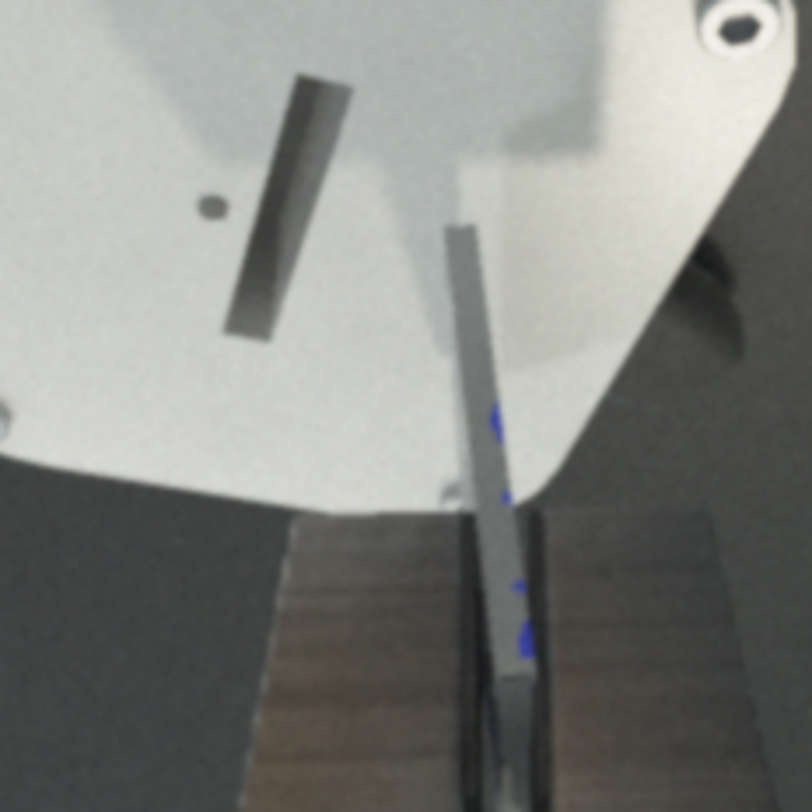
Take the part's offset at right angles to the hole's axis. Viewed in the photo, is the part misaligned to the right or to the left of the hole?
Right
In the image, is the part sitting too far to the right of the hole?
Yes
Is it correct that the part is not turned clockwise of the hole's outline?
Yes
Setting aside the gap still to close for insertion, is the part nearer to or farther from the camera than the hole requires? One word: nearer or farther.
farther
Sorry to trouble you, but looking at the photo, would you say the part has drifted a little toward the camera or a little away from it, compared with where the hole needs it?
away
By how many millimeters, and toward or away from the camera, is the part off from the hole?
6 mm away from the camera.
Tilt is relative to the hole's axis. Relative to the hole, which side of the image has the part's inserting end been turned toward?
Left
